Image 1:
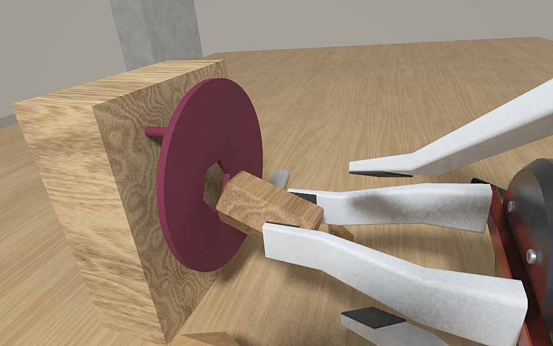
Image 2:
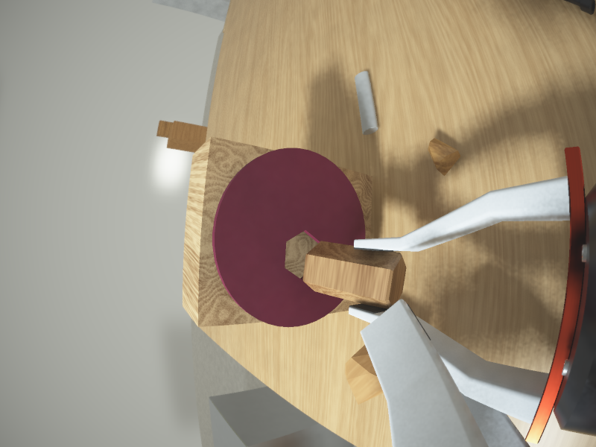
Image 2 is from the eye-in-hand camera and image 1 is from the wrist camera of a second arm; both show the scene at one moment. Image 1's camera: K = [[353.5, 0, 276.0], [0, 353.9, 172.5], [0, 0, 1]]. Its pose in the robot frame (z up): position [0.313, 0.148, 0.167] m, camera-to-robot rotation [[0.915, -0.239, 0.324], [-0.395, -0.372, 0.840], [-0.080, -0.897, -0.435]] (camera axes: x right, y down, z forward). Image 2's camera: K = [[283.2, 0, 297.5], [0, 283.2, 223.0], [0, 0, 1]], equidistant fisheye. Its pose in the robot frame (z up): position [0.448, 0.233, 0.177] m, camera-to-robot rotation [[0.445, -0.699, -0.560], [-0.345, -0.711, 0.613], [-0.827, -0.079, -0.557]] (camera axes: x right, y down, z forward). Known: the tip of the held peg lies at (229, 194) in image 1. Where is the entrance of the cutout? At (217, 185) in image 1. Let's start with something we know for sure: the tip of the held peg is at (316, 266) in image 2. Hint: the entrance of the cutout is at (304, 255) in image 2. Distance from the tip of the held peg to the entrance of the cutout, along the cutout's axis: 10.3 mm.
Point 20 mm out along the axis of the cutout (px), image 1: (250, 189)
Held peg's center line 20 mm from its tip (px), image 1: (263, 211)
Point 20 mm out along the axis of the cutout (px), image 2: (325, 258)
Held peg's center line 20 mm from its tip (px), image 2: (347, 272)
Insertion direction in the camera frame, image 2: [-0.56, 0.01, 0.83]
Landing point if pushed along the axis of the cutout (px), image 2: (305, 264)
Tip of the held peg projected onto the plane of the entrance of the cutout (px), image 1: (212, 192)
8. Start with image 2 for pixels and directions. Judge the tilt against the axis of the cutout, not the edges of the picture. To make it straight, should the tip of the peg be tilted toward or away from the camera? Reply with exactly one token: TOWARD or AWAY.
AWAY
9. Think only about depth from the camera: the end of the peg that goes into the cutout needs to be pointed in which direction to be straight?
Away from the camera
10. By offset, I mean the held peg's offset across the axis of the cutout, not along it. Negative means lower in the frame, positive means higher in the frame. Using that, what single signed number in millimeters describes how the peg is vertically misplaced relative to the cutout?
-5.0 mm
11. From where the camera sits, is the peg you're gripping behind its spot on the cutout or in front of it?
Behind
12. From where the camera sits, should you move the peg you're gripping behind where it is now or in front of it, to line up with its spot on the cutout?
In front
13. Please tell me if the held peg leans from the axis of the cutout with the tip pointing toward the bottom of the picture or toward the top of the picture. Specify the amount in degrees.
2 degrees up
